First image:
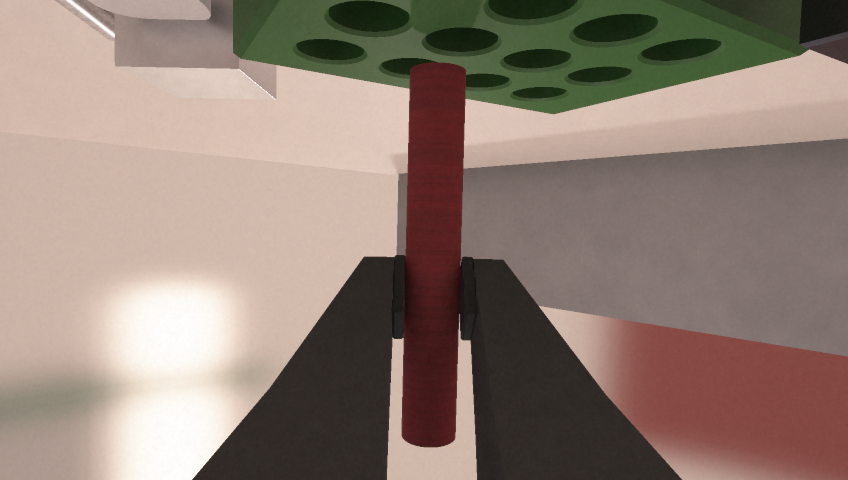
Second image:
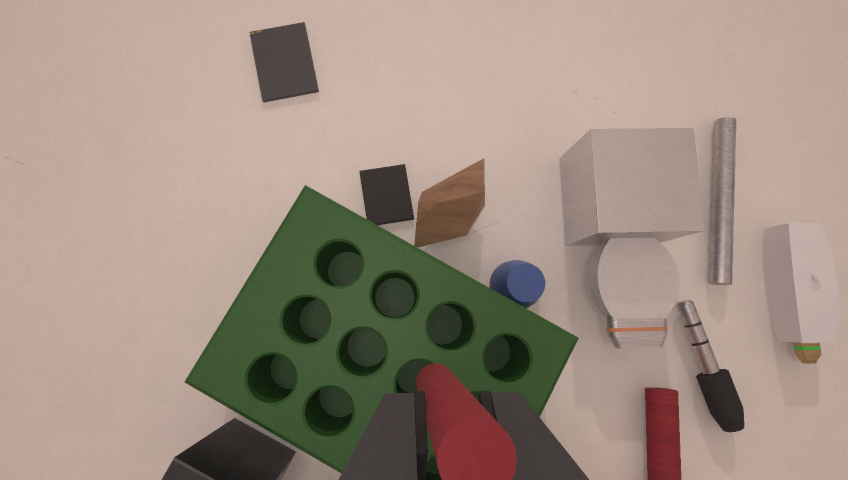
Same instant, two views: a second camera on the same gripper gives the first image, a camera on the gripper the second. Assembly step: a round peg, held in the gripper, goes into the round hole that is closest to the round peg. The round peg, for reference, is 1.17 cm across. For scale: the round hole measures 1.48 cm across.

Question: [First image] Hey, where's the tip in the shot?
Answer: (438, 71)

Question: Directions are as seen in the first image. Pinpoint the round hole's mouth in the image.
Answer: (461, 43)

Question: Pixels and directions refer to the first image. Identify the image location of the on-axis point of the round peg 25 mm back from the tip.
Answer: (434, 192)

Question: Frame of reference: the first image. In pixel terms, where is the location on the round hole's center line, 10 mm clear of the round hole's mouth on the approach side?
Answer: (460, 92)

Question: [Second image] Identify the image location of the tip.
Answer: (435, 383)

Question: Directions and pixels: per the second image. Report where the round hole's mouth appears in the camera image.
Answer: (419, 385)

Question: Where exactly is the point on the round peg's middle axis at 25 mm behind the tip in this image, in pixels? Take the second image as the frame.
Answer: (443, 397)

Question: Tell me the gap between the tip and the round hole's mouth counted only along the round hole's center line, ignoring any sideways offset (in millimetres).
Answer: 5.4

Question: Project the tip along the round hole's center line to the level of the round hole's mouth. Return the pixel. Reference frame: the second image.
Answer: (434, 380)

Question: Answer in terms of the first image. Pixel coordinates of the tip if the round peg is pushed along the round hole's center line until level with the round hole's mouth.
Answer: (438, 44)

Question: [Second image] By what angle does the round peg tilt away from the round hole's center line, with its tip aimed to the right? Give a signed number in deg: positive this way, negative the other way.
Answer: 0

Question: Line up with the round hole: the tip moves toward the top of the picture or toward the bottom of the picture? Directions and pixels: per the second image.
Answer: down

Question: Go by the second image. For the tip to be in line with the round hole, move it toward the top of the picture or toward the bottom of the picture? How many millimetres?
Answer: 1.3 mm down

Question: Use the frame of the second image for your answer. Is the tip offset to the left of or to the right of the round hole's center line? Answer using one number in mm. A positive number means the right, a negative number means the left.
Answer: 4.6

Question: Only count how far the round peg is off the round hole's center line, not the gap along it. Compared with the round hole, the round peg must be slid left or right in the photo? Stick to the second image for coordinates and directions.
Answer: Left

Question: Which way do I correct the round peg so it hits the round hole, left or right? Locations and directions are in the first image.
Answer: right

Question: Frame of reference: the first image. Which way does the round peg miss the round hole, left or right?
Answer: left
